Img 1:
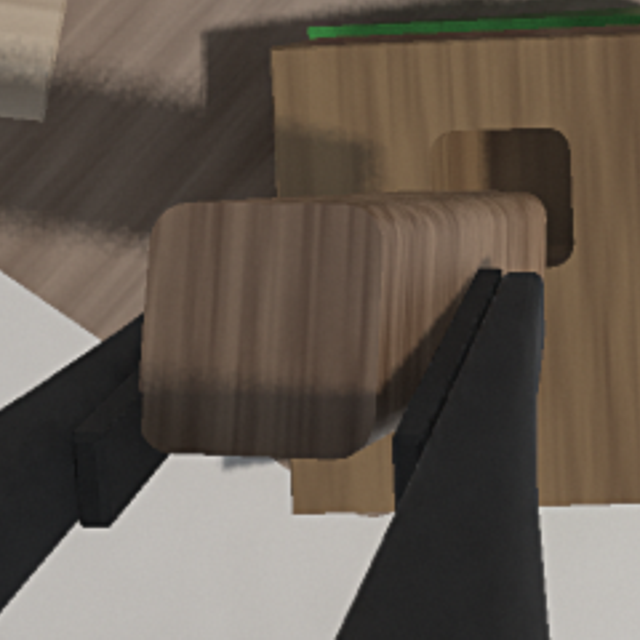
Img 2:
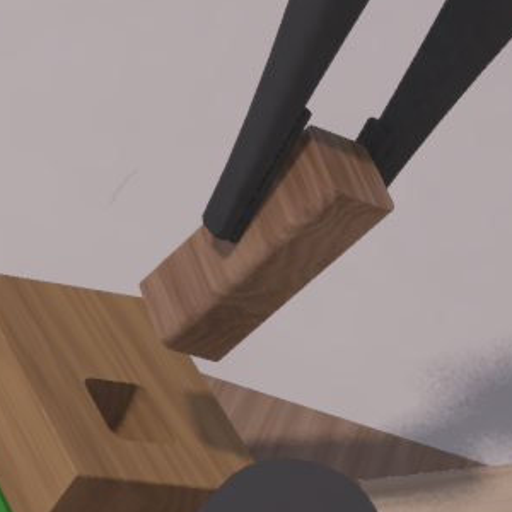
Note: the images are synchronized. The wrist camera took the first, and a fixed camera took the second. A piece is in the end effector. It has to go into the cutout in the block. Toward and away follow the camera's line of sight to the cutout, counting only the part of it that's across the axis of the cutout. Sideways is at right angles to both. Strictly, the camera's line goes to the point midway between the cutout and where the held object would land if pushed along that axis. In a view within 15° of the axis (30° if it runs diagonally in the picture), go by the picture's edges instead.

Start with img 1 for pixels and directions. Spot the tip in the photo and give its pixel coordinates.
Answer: (465, 272)
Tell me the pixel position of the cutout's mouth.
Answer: (502, 199)
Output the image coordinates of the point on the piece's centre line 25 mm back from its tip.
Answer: (389, 293)
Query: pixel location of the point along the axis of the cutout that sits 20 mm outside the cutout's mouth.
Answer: (471, 232)
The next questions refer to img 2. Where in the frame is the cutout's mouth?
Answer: (130, 411)
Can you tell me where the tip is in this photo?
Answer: (179, 321)
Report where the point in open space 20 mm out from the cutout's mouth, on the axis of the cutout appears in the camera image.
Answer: (178, 345)
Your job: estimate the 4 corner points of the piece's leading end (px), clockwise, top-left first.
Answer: (135, 277), (197, 296), (224, 364), (161, 347)
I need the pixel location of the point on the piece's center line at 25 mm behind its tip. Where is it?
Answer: (258, 250)
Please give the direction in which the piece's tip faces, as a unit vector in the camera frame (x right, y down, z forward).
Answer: [-0.56, 0.61, 0.56]
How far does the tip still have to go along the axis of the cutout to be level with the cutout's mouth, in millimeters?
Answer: 24 mm
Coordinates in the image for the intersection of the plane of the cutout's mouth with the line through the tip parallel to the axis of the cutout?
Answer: (123, 398)
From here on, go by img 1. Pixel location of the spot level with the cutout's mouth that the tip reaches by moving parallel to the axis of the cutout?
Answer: (502, 228)
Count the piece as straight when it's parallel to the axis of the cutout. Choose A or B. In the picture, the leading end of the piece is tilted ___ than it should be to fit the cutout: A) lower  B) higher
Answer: A
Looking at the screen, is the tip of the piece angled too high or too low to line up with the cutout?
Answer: Too low
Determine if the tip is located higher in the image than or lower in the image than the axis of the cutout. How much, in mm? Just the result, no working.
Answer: Lower, 4 mm
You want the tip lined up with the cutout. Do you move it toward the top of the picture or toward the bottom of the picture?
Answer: Up
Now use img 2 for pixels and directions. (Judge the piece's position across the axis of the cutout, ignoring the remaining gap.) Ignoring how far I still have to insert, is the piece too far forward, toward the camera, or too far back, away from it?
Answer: It's too far back.
